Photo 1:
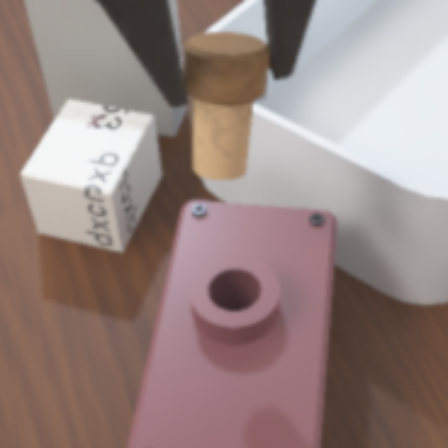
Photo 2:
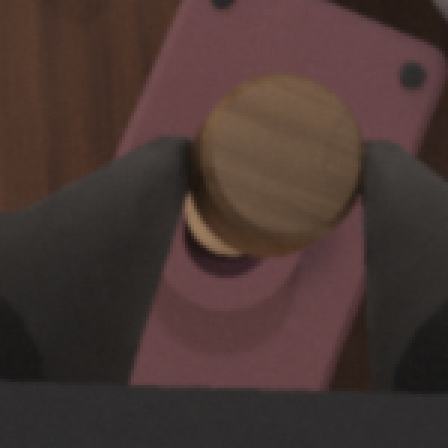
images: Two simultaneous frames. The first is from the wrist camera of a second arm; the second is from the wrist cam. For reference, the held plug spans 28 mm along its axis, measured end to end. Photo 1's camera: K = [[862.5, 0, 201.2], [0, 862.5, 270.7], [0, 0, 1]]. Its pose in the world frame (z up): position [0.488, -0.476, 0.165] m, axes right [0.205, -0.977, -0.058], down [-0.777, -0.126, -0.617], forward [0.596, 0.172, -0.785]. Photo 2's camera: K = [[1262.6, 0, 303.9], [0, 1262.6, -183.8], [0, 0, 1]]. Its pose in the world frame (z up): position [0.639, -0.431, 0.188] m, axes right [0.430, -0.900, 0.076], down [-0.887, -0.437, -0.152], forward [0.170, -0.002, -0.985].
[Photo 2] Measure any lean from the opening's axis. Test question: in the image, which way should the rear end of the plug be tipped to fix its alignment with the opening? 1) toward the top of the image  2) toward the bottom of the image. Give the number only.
2

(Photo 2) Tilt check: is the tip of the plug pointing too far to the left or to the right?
left

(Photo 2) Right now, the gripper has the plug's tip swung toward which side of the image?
Left

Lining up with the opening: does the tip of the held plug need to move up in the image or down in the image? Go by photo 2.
Down

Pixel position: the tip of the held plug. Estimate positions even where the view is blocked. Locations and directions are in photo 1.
(220, 169)

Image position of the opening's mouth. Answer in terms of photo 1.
(234, 289)

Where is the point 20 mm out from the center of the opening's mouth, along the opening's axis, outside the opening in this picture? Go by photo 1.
(232, 236)

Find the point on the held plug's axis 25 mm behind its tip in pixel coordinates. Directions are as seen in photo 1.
(226, 57)

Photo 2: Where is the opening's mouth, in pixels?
(227, 231)

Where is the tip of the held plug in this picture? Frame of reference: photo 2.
(232, 205)

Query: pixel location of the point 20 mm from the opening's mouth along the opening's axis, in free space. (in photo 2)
(230, 257)

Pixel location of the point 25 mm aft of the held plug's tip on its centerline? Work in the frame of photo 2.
(280, 160)

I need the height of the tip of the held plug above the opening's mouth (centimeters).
3.32 cm

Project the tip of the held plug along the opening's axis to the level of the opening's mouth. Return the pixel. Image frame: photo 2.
(228, 171)

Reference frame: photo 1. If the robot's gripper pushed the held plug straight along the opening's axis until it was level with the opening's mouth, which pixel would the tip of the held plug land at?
(225, 263)
